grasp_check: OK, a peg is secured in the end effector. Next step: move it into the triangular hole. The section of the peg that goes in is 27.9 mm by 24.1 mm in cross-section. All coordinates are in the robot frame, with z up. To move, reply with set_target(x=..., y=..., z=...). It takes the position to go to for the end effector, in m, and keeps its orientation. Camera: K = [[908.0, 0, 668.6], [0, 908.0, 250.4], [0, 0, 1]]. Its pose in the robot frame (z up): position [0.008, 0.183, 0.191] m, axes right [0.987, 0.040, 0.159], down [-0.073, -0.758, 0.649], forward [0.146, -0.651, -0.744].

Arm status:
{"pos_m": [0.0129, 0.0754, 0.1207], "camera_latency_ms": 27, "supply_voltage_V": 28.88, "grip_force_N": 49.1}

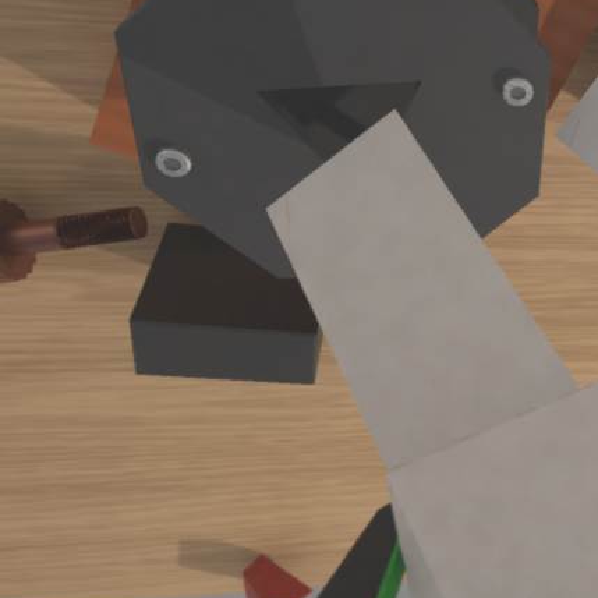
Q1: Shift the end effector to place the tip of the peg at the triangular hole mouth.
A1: set_target(x=0.0105, y=0.0791, z=0.1078)
